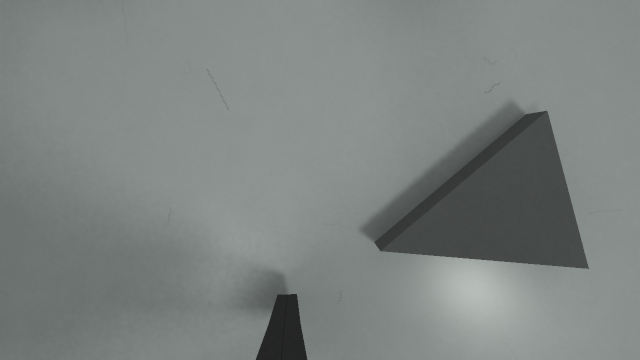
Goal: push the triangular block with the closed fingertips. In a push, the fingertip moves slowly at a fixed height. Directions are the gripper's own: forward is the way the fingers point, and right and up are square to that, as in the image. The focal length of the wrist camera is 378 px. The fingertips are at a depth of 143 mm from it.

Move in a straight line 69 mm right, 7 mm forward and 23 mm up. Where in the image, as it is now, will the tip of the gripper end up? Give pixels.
[467, 236]

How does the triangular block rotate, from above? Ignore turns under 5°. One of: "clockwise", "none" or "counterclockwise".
clockwise

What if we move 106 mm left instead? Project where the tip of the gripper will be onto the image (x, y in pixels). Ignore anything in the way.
[1, 316]
